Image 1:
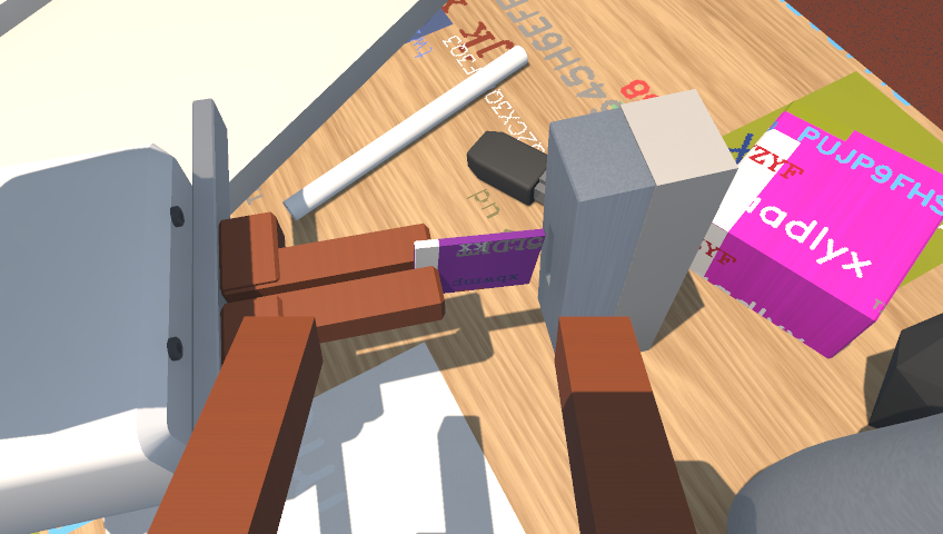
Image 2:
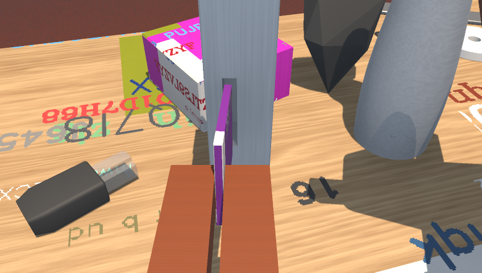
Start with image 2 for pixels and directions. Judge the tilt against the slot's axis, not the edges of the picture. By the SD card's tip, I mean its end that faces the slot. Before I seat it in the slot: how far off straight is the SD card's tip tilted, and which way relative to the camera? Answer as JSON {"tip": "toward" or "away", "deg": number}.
{"tip": "away", "deg": 8.7}

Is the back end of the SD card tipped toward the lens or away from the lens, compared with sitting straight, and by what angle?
Toward the lens, 8.7°

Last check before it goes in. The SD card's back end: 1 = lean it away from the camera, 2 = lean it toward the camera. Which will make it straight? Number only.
1

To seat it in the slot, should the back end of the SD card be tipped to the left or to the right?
right

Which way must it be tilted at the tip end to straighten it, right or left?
left

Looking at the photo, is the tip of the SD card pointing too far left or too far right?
It's pointing too far right.
